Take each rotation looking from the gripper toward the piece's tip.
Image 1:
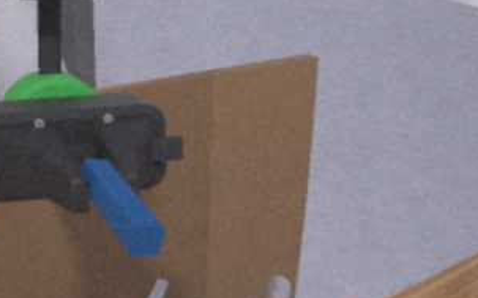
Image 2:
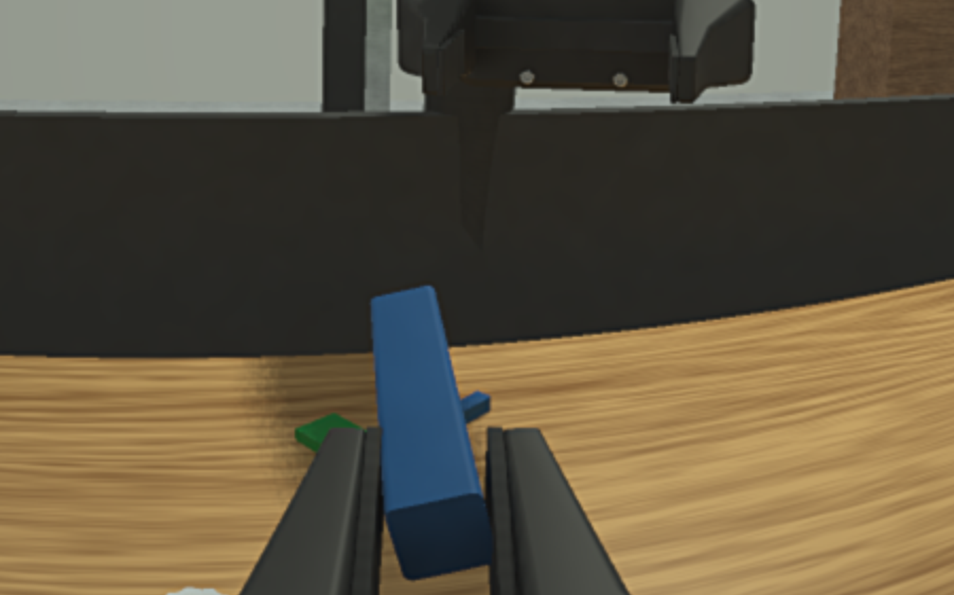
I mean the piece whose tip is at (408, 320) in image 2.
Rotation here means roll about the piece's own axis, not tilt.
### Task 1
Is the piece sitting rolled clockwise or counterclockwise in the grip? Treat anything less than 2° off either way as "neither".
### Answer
Counterclockwise

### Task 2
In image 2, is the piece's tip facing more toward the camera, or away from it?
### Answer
Away

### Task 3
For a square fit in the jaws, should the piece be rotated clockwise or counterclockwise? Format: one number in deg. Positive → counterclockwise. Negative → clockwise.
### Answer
-12
